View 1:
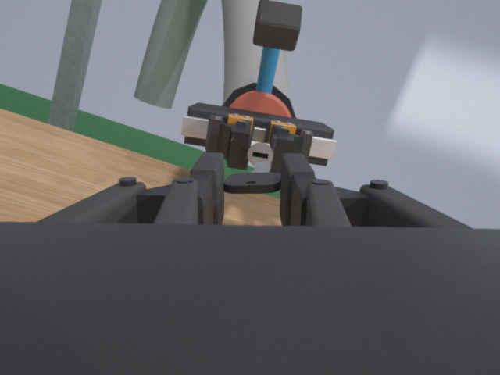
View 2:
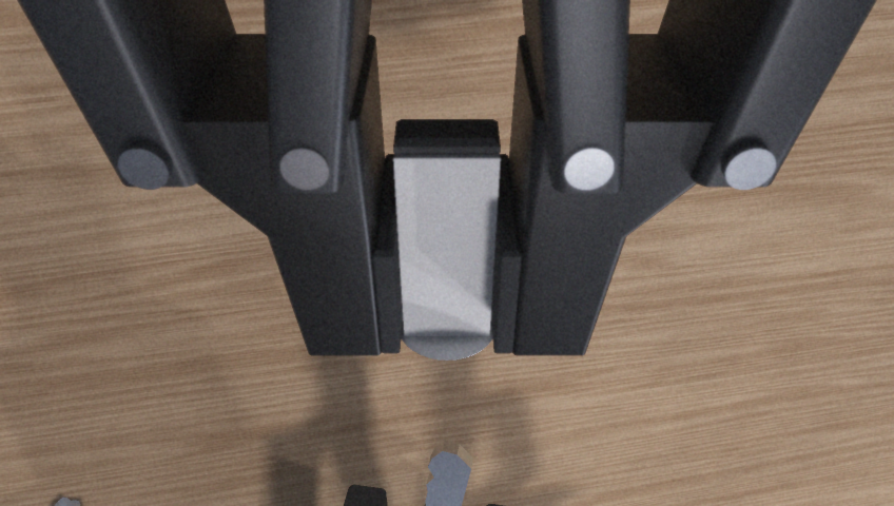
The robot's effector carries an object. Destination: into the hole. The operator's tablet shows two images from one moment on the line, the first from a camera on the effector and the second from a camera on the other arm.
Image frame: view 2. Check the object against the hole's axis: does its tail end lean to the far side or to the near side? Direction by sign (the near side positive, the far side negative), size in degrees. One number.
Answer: -0.4

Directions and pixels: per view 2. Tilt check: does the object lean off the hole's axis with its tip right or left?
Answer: right

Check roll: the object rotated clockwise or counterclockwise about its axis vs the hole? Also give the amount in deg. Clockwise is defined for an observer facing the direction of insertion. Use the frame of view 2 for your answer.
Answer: counterclockwise, 12.0 degrees

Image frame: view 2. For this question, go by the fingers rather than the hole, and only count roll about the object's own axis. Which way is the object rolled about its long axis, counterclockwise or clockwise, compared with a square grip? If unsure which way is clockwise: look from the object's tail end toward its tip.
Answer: counterclockwise

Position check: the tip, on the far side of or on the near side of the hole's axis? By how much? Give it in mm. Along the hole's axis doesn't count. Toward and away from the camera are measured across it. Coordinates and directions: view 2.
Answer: near side, 1.3 mm

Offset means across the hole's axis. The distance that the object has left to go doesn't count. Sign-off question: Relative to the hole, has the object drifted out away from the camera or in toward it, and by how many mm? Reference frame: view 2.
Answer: In toward the camera, 1.3 mm

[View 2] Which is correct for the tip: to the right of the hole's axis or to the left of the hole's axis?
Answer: right

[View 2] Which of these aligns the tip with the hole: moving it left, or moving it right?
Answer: left
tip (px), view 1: (263, 163)
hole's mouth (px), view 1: (260, 155)
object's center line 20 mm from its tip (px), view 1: (258, 172)
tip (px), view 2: (451, 447)
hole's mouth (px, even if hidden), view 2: (447, 321)
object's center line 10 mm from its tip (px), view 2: (443, 479)
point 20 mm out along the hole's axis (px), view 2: (447, 408)
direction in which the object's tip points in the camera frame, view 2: [0.12, -0.75, -0.65]
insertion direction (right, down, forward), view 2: [0.00, -0.76, -0.64]
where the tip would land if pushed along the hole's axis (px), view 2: (451, 328)
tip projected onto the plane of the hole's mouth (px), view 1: (261, 153)
